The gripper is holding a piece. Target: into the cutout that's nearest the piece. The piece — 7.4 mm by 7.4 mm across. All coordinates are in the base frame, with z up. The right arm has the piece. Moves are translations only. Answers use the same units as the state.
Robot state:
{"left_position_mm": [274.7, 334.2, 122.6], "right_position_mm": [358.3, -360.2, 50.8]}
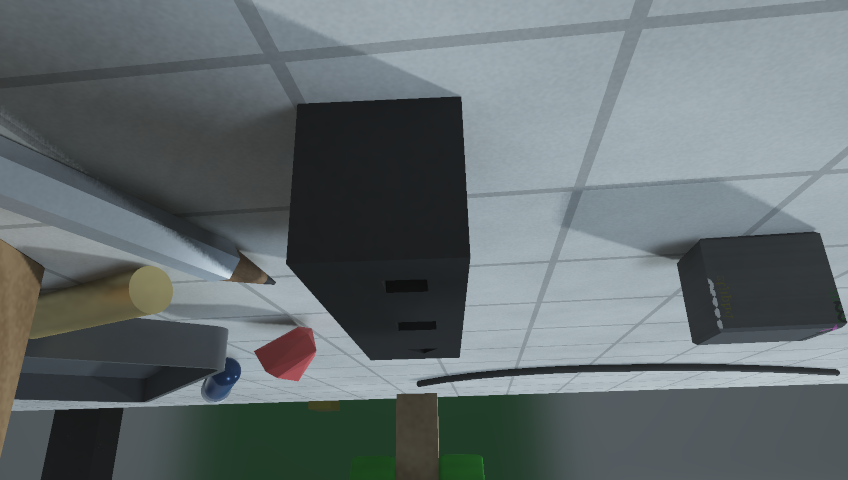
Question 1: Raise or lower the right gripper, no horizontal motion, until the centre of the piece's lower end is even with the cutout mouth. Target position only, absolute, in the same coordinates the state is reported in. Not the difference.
[358.3, -360.2, 36.5]
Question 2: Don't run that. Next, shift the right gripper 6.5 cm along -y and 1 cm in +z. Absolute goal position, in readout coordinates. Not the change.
[358.3, -425.2, 60.8]
